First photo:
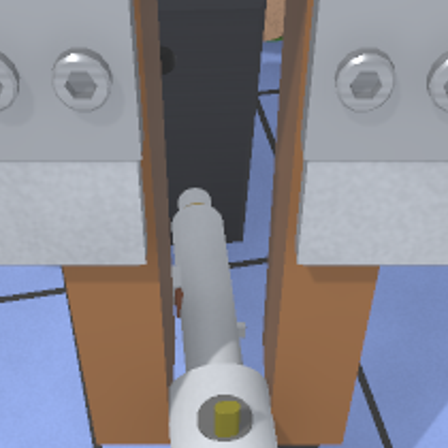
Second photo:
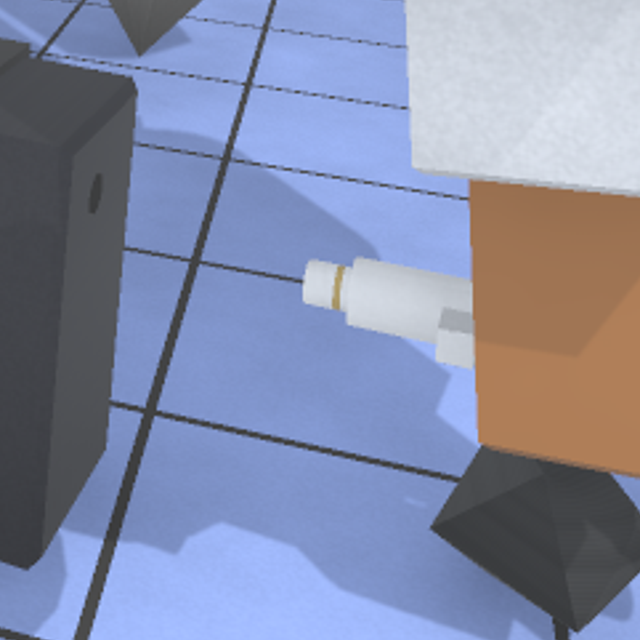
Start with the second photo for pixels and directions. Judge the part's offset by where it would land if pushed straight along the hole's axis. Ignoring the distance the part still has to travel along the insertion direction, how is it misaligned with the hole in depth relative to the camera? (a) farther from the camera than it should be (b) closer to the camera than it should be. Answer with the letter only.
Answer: a
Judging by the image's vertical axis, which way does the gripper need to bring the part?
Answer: Up
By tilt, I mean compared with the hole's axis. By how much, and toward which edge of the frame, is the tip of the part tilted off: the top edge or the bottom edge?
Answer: 2° toward the bottom edge
